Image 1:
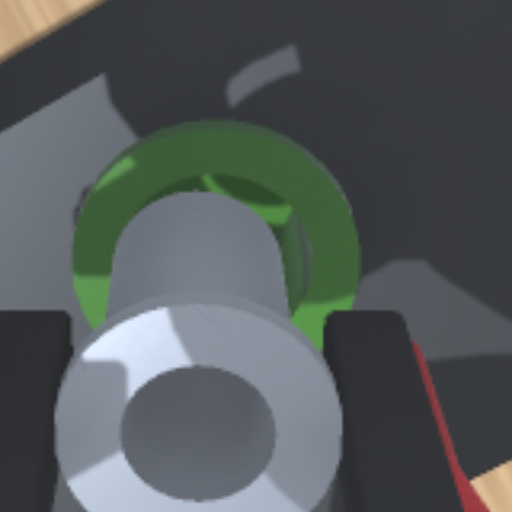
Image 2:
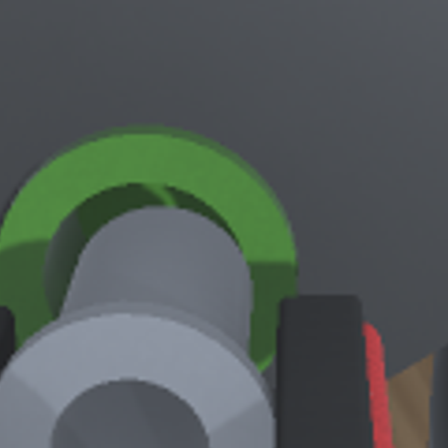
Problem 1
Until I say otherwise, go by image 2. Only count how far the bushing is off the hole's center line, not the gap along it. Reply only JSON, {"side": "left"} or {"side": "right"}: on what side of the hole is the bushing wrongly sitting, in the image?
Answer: {"side": "right"}
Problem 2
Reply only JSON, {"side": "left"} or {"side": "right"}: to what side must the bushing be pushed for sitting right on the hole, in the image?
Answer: {"side": "left"}
